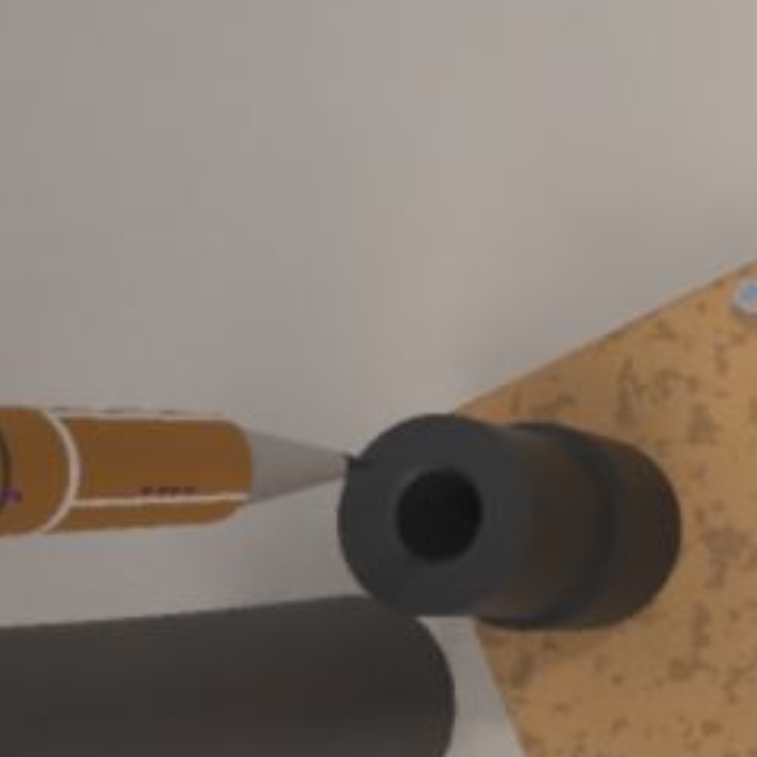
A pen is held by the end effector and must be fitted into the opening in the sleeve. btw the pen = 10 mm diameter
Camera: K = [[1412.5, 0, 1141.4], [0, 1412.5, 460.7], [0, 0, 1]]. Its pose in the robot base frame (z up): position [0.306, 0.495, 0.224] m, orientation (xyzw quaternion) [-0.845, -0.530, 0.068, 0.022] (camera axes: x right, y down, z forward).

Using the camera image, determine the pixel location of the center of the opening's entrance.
(433, 514)

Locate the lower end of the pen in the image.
(370, 465)

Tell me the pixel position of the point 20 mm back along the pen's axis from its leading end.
(208, 467)

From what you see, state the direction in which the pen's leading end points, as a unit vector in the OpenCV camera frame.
[0.19, -0.01, 0.98]

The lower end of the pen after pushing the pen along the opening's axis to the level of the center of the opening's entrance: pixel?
(505, 487)

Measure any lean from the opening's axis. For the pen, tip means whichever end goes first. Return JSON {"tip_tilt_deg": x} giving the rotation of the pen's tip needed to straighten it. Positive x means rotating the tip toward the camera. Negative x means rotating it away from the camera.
{"tip_tilt_deg": -5}

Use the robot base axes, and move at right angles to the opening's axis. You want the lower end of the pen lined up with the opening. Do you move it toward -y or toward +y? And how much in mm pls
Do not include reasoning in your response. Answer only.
9.5 mm -y

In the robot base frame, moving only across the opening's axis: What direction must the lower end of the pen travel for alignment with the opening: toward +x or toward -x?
-x

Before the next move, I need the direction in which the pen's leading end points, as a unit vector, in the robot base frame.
[-0.06, 0.14, -0.99]

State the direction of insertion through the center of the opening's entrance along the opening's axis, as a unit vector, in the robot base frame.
[0.00, 0.00, -1.00]

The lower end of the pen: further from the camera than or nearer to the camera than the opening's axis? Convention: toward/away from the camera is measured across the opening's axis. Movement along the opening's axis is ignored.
Nearer

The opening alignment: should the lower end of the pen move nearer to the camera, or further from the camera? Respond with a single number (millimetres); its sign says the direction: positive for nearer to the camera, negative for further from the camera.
-8.5

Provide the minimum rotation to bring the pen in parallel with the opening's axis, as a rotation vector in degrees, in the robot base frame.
[-8, -4, 0]

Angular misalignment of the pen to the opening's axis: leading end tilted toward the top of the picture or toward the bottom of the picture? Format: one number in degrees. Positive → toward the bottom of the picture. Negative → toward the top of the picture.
-7

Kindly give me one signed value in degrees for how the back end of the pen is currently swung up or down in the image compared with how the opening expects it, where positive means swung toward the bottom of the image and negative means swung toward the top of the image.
+7°
